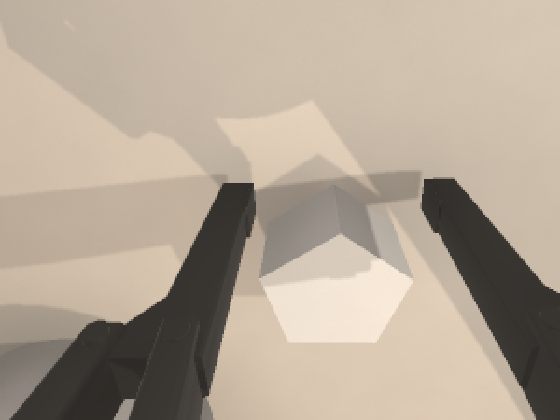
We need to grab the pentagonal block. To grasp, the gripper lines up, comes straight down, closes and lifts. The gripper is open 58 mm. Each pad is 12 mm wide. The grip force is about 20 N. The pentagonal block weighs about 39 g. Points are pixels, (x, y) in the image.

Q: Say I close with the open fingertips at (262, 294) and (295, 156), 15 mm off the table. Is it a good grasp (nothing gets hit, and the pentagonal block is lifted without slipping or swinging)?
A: No
